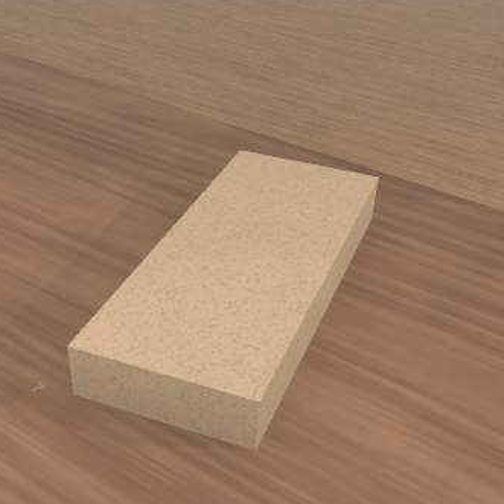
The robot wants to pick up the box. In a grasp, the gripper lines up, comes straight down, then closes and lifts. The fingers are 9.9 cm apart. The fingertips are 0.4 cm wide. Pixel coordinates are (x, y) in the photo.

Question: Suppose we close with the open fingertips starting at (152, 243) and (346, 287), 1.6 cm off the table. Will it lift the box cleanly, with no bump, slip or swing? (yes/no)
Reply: yes
